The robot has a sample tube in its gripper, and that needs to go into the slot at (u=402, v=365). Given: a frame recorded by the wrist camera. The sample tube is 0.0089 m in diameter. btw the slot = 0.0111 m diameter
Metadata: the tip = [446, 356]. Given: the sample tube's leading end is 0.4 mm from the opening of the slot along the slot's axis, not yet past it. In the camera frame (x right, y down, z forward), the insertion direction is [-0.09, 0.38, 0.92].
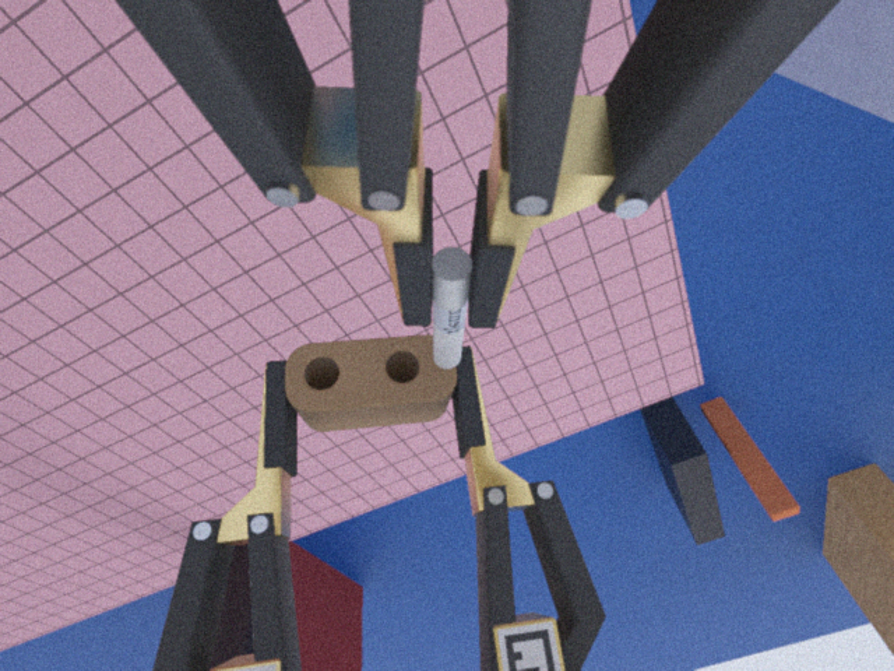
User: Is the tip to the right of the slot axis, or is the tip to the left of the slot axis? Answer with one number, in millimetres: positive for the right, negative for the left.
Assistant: 14

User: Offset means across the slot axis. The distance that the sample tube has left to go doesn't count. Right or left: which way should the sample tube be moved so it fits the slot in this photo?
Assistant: left

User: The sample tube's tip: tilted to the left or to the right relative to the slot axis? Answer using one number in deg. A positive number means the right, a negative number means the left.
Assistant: 4

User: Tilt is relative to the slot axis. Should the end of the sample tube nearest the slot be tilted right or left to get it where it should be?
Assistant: left

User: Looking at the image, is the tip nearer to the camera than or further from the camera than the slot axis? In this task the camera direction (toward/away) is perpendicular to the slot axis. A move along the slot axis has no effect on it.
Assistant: further

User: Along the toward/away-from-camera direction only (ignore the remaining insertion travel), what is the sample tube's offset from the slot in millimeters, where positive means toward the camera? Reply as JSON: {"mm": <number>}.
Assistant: {"mm": -5}
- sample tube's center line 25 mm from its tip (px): [448, 325]
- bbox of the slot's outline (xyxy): [385, 349, 419, 382]
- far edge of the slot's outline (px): [405, 349]
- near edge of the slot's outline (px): [399, 381]
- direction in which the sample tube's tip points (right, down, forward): [-0.02, 0.39, 0.92]
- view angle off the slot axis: 19°
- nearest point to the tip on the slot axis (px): [402, 365]
